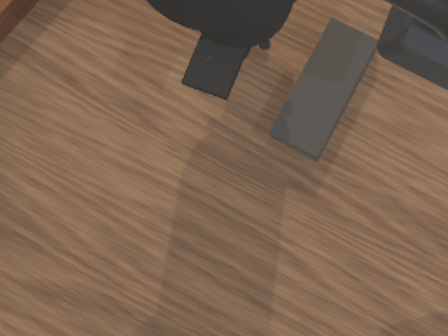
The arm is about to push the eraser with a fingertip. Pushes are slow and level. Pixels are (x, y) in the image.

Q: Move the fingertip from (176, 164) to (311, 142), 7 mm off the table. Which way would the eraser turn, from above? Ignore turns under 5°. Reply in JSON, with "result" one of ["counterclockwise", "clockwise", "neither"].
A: {"result": "counterclockwise"}
